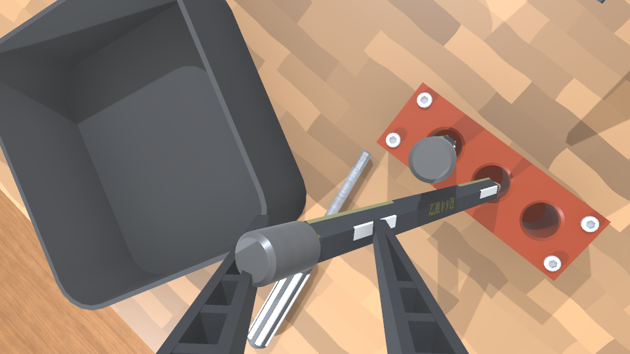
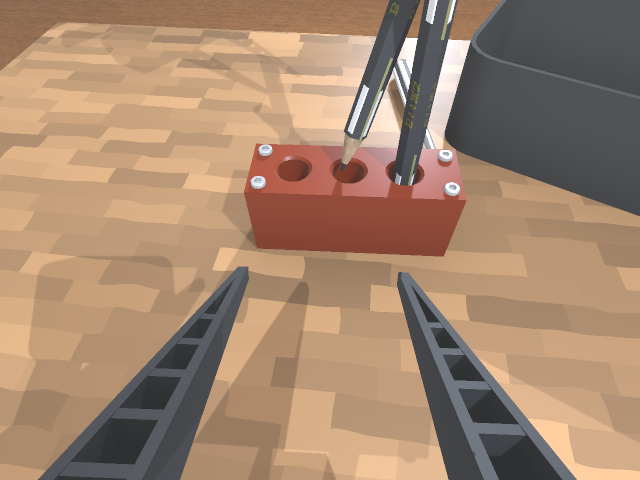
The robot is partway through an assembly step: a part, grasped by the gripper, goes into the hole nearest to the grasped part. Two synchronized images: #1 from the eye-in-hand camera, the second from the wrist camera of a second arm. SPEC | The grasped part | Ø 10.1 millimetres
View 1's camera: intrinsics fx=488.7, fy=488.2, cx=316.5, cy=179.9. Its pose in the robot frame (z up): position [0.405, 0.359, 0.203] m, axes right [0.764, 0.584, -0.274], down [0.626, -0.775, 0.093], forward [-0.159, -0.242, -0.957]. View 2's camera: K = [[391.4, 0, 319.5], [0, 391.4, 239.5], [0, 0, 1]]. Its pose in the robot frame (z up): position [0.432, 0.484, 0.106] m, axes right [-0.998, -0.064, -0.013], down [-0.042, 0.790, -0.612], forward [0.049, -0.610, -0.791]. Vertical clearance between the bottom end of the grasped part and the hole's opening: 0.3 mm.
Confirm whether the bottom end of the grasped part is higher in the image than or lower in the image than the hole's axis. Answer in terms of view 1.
lower

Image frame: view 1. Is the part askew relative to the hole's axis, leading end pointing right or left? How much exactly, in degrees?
20.6 deg right

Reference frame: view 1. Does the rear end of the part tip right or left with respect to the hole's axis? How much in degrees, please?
20.6 deg left

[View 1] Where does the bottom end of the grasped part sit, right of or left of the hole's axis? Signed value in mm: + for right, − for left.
3
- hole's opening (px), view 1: (492, 183)
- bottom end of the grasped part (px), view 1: (500, 185)
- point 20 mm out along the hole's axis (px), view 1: (495, 188)
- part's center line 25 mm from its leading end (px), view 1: (480, 191)
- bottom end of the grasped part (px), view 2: (341, 171)
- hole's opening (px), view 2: (348, 170)
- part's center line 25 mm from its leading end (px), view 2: (360, 119)
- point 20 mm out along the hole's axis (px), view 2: (350, 133)
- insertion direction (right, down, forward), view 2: [0.01, 0.61, 0.79]
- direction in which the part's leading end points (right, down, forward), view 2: [-0.28, 0.73, 0.62]
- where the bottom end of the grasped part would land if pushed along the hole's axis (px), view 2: (341, 171)
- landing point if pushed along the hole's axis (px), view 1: (500, 185)
